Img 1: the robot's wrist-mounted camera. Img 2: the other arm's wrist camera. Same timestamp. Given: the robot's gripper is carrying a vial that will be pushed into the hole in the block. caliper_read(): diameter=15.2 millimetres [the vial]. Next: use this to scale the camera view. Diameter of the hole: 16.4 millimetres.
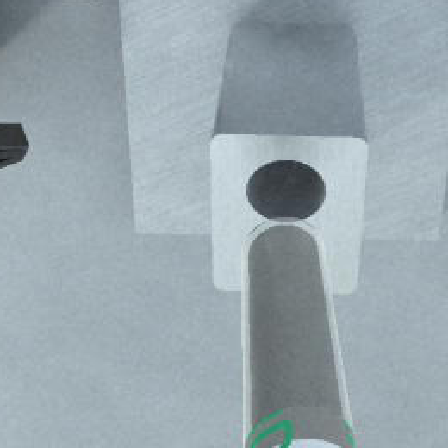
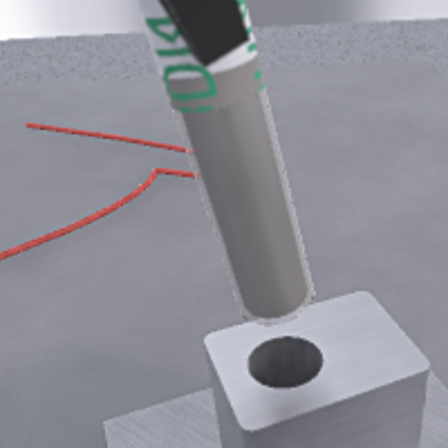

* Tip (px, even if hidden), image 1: (282, 249)
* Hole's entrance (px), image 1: (286, 191)
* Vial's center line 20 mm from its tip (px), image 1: (289, 328)
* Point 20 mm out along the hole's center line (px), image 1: (283, 268)
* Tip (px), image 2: (277, 303)
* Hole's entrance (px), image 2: (285, 361)
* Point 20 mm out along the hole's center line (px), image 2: (280, 286)
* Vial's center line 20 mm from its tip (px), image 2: (253, 216)
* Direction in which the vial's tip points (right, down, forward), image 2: [0.16, 0.82, 0.55]
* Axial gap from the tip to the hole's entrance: 16.1 mm
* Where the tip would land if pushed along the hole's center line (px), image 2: (282, 362)
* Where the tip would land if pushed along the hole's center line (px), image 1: (285, 188)

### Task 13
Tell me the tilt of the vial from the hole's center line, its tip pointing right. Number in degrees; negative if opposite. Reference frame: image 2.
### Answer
+10

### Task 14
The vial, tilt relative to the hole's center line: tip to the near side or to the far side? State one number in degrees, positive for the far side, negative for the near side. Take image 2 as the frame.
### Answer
-2

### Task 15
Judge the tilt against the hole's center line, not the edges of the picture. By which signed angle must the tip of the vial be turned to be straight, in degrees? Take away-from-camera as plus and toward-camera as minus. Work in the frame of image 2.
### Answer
+2°

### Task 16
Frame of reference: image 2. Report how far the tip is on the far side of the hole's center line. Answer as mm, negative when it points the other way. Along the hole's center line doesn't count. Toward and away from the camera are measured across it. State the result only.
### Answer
-0.4

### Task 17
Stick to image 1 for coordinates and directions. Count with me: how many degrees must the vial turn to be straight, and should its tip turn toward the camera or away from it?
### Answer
9 degrees, toward the camera.

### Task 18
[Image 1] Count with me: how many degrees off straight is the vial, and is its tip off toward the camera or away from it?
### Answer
9 degrees, away from the camera.

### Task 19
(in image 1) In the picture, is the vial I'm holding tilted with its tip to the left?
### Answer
Yes

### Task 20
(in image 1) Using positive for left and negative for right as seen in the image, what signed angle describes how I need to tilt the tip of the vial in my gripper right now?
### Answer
-5°
